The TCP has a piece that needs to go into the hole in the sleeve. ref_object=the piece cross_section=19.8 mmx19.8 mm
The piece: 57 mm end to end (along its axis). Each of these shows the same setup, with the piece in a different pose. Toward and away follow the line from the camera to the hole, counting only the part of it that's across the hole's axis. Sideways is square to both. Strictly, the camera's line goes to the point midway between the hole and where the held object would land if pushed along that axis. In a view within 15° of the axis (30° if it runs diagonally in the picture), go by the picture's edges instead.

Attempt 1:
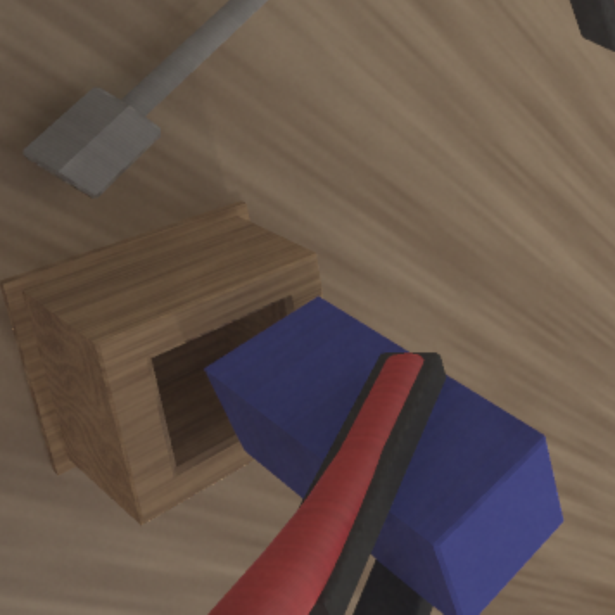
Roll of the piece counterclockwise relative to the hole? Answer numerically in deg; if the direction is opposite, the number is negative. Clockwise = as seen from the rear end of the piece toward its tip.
+11

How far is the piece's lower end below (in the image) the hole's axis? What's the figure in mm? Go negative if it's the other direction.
-5.0

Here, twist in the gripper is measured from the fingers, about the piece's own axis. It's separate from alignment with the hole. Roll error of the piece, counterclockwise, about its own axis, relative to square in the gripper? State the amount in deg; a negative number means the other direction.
0

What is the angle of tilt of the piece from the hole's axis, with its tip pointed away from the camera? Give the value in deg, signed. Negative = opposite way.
-3

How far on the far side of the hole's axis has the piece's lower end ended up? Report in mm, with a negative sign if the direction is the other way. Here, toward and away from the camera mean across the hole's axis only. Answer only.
+3.1
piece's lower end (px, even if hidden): [280, 370]
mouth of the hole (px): [235, 382]
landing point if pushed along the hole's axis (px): [269, 364]

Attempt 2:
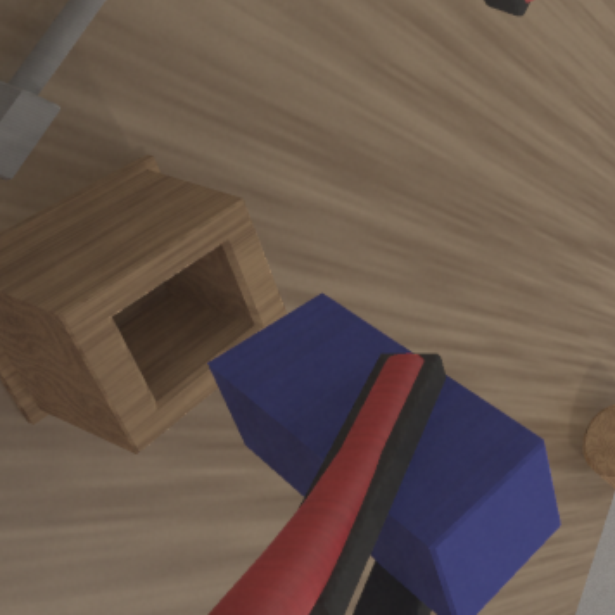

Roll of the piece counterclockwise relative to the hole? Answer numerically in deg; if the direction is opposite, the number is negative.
0

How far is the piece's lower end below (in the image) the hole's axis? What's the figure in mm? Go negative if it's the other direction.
+1.5

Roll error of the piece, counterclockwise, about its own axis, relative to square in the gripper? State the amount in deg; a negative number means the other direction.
0

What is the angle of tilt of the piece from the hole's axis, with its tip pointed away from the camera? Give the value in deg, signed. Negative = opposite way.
+6

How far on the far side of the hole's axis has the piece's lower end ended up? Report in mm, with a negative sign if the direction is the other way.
-1.9
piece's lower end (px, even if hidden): [282, 366]
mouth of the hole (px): [193, 322]
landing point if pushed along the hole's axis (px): [180, 327]

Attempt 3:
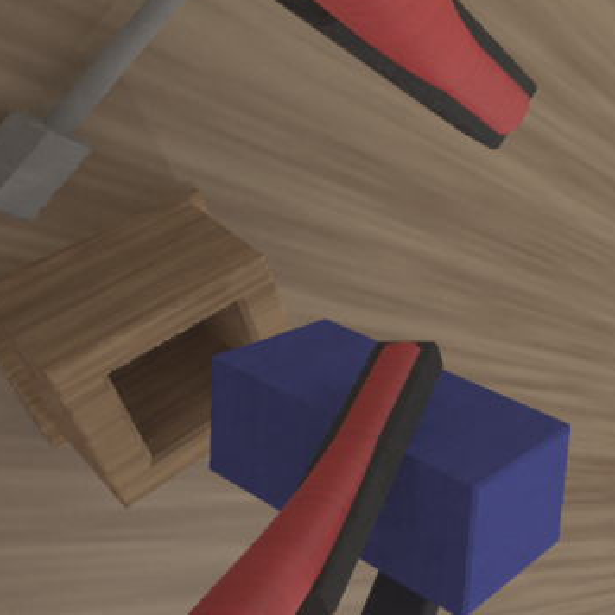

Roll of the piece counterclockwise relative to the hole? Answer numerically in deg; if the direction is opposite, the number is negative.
-22

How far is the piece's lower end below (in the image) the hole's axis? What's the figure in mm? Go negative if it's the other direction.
-5.9

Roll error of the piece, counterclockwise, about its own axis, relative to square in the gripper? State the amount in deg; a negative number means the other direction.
-22
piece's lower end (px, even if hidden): [268, 388]
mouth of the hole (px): [197, 380]
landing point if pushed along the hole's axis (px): [219, 347]

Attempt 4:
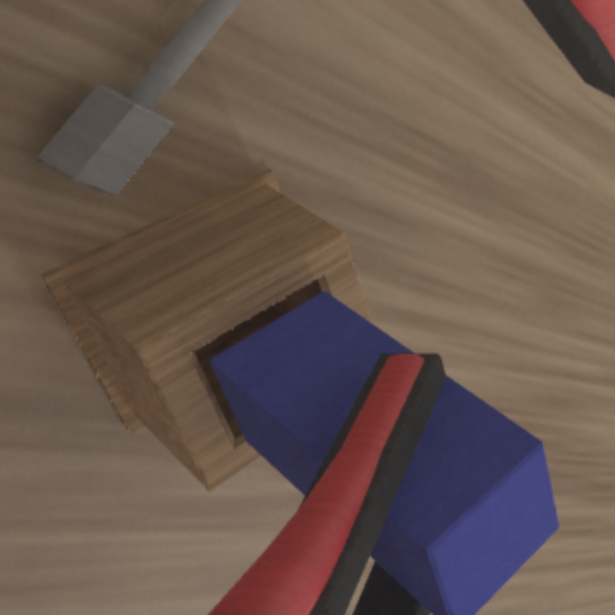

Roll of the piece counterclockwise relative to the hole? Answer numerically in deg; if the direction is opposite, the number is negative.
0

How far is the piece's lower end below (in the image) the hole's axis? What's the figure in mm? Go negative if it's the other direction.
0.0

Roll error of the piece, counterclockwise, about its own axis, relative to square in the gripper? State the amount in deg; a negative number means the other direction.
0

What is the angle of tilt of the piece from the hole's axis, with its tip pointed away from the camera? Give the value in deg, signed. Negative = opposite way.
0

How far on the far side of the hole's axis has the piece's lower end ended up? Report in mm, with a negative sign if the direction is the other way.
0.0
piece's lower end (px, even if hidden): [284, 363]
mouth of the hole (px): [279, 360]
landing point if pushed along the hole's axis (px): [279, 360]

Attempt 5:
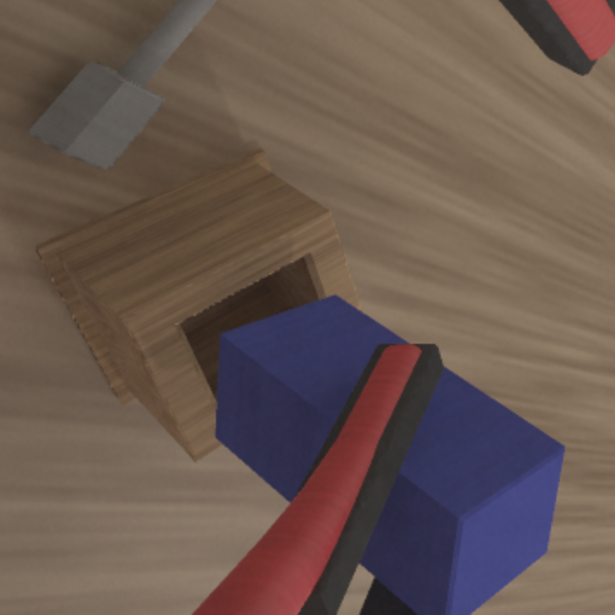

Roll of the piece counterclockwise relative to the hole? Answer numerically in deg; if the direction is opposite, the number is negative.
-19

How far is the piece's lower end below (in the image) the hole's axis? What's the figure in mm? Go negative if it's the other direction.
+2.1

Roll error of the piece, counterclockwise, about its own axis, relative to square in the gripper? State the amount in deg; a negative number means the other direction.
-18

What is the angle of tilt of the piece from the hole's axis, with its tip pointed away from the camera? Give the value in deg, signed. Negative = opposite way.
-4

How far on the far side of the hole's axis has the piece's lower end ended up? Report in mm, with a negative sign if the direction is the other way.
-0.6
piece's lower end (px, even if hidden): [276, 361]
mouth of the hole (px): [265, 334]
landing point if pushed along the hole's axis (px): [253, 342]

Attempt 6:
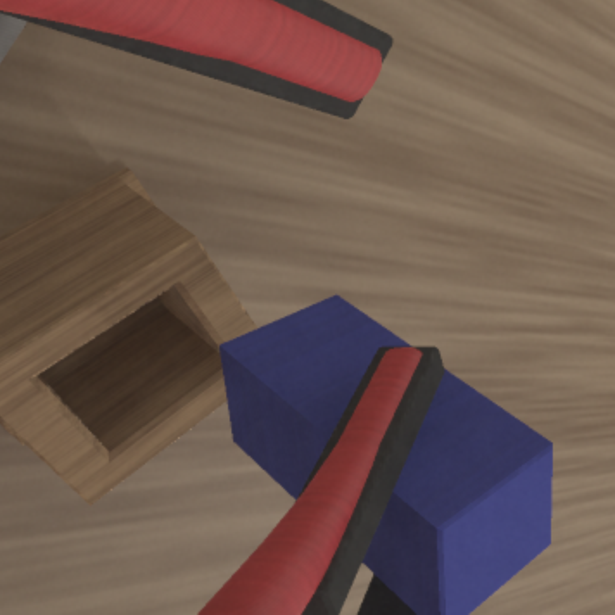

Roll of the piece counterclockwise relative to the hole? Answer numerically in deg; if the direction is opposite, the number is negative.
-19

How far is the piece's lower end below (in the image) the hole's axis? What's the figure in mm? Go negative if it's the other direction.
-14.0

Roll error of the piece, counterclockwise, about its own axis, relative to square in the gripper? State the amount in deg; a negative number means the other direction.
-11

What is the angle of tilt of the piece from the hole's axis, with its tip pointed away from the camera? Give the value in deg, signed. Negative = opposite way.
0

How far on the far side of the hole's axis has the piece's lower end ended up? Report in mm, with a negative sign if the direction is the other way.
+6.9
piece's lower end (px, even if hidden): [284, 364]
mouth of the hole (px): [144, 371]
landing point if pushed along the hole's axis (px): [241, 329]

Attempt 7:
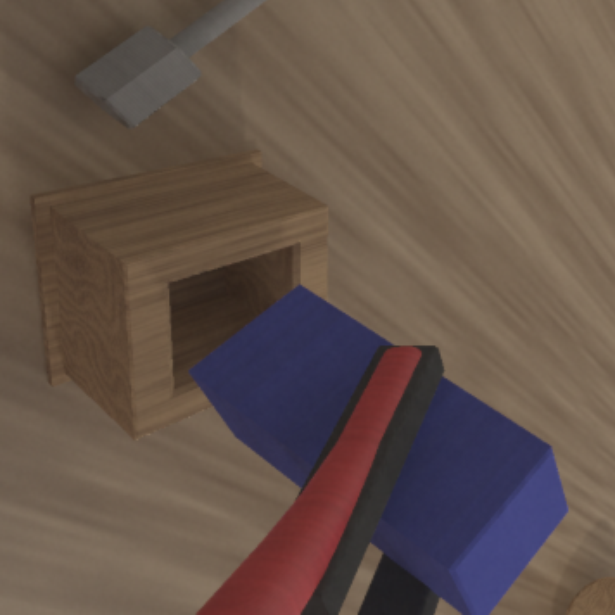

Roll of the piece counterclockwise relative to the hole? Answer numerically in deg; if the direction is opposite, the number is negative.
+23

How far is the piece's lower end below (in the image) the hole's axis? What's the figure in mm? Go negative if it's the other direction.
+2.7

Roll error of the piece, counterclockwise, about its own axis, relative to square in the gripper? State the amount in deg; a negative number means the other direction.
+8

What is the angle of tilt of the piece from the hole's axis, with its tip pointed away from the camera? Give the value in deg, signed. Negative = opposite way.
-7

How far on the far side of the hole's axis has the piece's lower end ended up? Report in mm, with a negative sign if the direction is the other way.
-2.0
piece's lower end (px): [265, 358]
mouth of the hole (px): [238, 316]
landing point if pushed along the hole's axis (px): [218, 323]

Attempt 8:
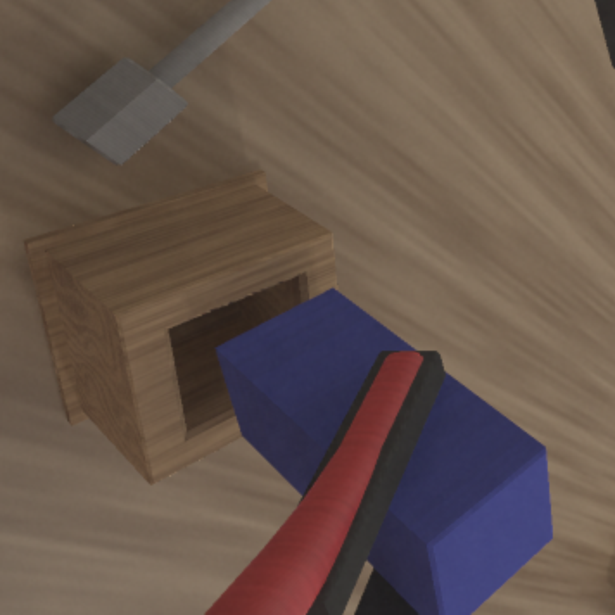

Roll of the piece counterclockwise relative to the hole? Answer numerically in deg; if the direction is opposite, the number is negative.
+6

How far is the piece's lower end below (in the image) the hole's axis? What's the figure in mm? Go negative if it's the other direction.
-3.1

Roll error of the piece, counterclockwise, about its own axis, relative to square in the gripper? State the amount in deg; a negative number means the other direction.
-5

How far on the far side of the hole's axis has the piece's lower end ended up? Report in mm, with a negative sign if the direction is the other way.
+2.1
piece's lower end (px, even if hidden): [286, 358]
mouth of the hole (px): [247, 353]
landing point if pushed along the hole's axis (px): [269, 344]
